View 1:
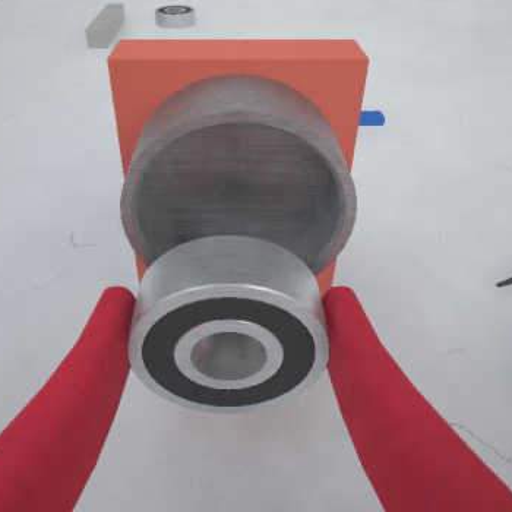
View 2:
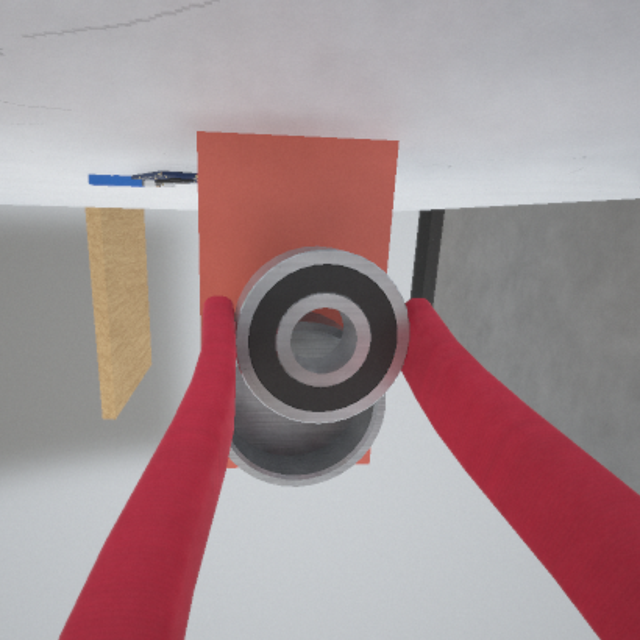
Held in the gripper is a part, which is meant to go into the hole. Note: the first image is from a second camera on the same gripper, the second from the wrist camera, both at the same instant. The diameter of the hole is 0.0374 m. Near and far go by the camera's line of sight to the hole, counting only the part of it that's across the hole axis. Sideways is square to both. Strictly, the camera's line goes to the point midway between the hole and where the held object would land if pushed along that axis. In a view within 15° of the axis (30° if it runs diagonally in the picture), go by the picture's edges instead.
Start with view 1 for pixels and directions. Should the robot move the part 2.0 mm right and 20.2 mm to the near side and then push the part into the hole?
Yes. It's already straight, so go ahead.
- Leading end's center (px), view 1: (228, 304)
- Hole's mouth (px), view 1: (238, 218)
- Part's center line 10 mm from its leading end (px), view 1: (228, 348)
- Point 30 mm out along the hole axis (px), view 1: (242, 366)
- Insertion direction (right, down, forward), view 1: [0.00, -0.53, 0.85]
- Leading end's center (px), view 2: (313, 329)
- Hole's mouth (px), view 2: (300, 408)
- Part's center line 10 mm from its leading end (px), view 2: (322, 339)
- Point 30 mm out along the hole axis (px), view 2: (325, 467)
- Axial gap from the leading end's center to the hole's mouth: 2.4 mm
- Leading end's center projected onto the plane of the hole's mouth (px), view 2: (311, 326)
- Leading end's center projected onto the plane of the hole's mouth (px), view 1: (228, 295)
